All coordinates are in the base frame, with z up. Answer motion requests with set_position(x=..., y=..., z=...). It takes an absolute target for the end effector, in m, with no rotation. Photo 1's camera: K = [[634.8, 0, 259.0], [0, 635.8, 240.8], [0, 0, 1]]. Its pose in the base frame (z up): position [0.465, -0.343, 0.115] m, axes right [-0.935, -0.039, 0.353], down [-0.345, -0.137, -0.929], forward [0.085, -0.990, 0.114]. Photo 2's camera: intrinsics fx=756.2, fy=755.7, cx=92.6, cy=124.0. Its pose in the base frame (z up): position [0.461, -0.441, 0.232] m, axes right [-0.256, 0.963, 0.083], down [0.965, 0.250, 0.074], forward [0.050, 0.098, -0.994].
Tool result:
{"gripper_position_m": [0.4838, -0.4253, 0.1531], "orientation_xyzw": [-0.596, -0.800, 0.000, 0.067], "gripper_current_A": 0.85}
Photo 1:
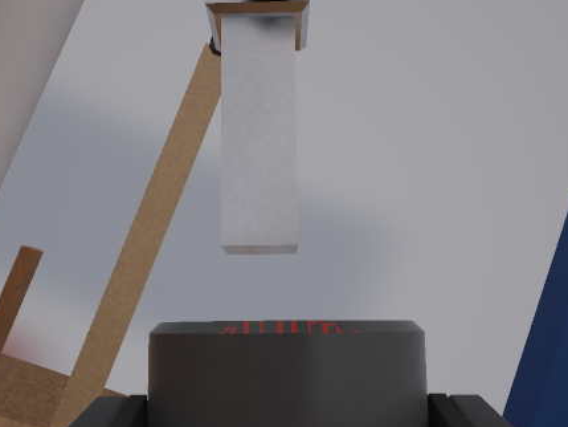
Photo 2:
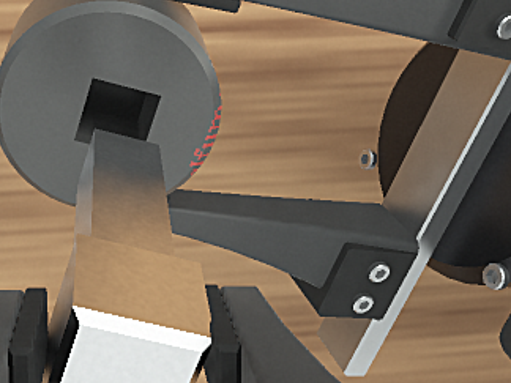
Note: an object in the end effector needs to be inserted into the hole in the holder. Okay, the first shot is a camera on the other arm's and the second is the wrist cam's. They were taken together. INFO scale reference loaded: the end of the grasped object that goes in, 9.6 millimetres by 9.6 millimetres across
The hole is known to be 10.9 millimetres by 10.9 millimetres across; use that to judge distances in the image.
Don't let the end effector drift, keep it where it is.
set_position(x=0.4838, y=-0.4253, z=0.1531)
